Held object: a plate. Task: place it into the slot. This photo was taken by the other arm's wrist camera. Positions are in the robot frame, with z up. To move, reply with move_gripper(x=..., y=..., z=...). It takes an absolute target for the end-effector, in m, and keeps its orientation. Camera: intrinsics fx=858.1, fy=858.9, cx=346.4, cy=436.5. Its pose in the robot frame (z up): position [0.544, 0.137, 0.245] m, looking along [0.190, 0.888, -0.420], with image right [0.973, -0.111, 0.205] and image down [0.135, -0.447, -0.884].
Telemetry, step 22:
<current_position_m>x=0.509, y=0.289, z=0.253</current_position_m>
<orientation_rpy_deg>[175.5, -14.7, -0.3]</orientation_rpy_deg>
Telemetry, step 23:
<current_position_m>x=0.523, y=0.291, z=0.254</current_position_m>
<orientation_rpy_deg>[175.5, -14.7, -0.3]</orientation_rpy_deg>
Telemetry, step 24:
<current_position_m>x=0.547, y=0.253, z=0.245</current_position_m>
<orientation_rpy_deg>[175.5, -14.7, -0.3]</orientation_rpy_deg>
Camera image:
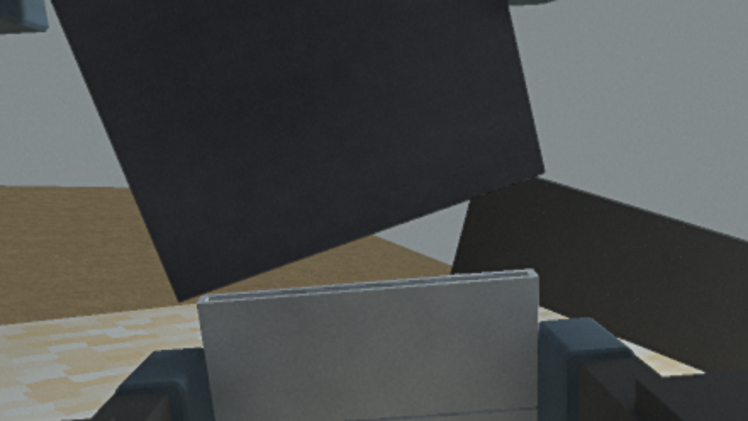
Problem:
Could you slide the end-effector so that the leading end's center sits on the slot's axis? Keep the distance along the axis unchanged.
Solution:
move_gripper(x=0.550, y=0.275, z=0.244)
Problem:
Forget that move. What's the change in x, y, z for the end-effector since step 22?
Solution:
x=0.038, y=-0.036, z=-0.008
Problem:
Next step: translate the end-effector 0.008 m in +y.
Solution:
move_gripper(x=0.547, y=0.261, z=0.245)
